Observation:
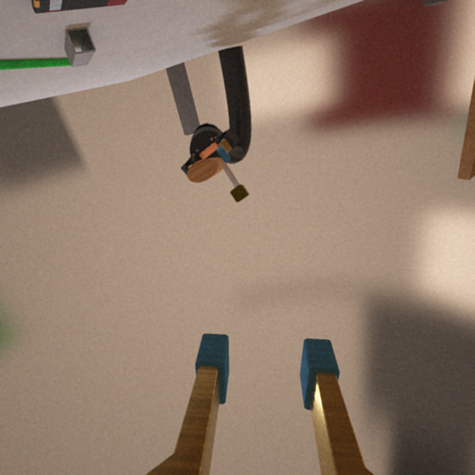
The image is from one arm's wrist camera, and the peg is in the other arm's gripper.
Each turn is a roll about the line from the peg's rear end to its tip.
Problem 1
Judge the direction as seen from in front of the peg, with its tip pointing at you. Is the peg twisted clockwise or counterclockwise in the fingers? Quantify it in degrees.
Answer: clockwise, 9°
